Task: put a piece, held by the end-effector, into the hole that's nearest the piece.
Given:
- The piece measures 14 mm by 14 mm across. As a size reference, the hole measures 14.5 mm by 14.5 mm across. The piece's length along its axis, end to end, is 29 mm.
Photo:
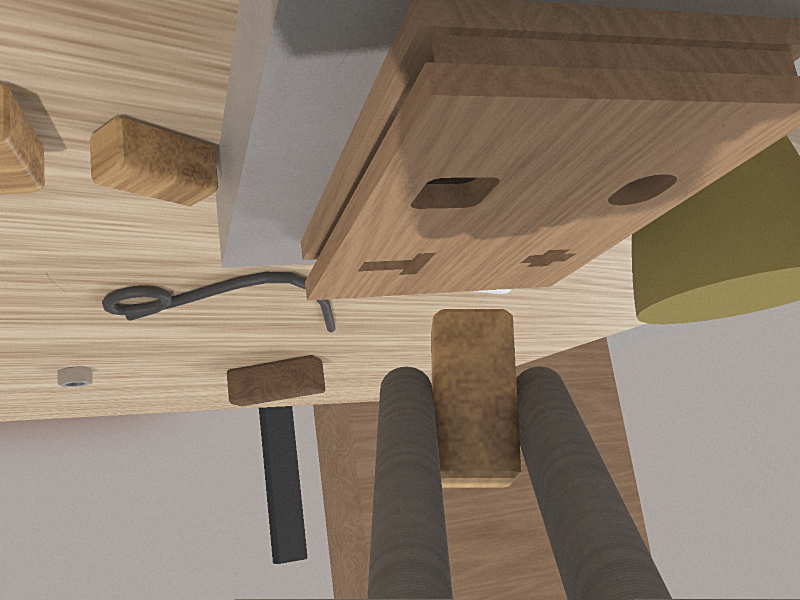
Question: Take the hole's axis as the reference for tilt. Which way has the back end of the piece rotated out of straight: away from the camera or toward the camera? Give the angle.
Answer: Toward the camera, 7°

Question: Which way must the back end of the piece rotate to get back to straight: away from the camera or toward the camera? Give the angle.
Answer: Away from the camera, 7°

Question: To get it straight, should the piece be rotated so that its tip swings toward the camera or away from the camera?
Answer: Toward the camera

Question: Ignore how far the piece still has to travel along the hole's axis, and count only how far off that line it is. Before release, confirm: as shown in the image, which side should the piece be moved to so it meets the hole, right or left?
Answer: Right

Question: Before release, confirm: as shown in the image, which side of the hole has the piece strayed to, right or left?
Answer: Left

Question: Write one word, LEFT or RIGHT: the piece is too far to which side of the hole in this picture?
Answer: LEFT

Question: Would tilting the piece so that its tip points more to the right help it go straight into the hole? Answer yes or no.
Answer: no

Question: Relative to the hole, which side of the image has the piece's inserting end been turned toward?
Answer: Right

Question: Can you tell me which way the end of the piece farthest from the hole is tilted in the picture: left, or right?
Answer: Left

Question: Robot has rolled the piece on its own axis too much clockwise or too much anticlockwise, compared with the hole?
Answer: anticlockwise
